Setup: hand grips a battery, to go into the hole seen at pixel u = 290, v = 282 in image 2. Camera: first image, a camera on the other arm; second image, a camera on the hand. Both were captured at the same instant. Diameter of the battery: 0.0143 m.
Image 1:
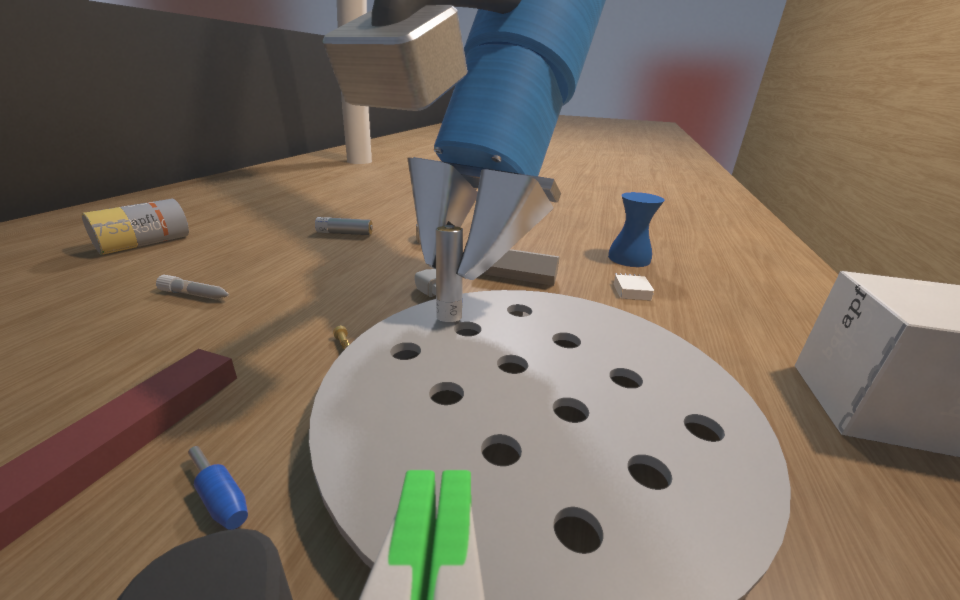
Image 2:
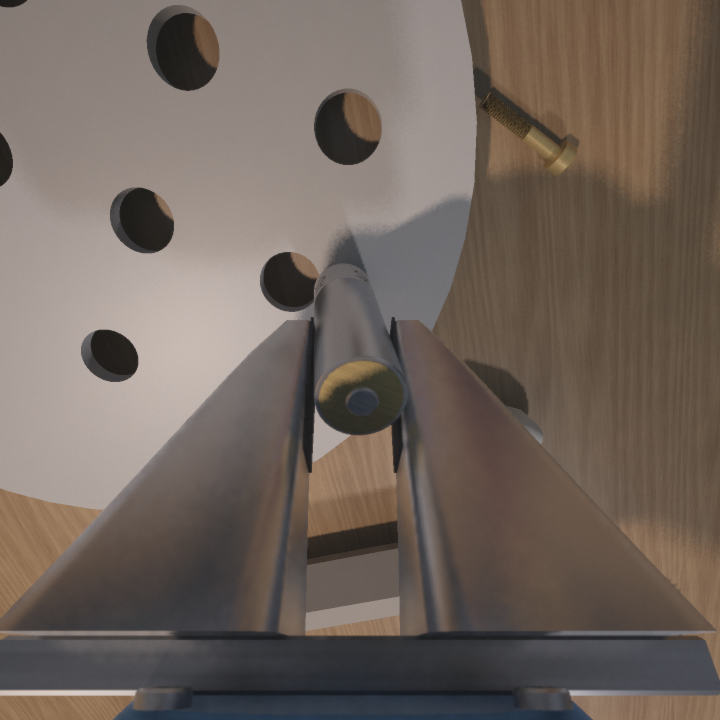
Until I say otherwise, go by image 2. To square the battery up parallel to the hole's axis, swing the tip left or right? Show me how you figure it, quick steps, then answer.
Tip at (342, 291)
50 mm back along its center line: (361, 398)
If it were straight, that would be at (336, 368)
The difference has a component of 25.4 px right
At about 6.73 px/mm, that's 25.4 / 6.73 = 3.8 mm
Its back end leans asin(3.8 / 50) = 4° that way, so its tip points left
Answer: Right

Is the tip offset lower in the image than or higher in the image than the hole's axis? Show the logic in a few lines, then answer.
Tip at (342, 291), hole at (290, 282)
Gap along the axis ≈ 1.8 mm
Pushed straight in, it lands at (343, 289)
Its miss has a component of 7.2 px down in the image
Scale that way ≈ 3.95 px/mm
Offset = 7.2 / 3.95 = 1.8 mm
Answer: Lower

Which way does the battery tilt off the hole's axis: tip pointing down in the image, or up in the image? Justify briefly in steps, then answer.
Tip at (342, 291)
50 mm back along its center line: (361, 398)
If it were straight, that would be at (336, 368)
The difference has a component of 31.1 px down in the image
At about 6.13 px/mm, that's 31.1 / 6.13 = 5.1 mm
Its back end leans asin(5.1 / 50) = 6° that way, so its tip points up in the image
Answer: Up
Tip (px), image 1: (449, 317)
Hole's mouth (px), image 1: (467, 328)
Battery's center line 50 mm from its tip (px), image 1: (449, 228)
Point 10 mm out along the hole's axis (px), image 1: (468, 312)
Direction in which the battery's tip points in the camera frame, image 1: [-0.03, 0.93, 0.35]
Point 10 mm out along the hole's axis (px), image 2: (284, 291)
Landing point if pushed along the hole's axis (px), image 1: (449, 320)
